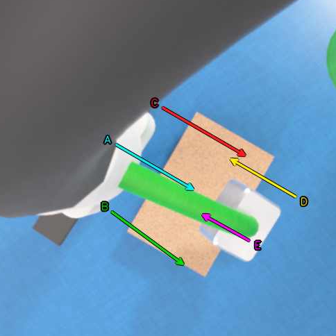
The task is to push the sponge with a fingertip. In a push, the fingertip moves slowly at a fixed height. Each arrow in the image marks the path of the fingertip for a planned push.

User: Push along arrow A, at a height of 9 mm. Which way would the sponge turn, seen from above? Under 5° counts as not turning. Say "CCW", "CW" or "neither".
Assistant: neither
